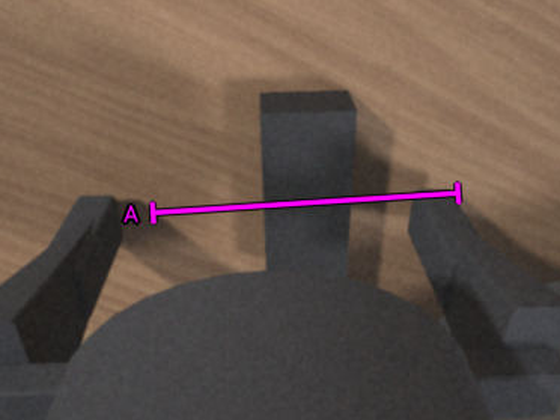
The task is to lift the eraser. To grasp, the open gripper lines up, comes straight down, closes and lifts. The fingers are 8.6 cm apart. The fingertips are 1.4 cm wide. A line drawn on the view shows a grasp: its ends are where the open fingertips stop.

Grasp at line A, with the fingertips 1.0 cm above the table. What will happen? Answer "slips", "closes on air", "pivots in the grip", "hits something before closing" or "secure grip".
secure grip
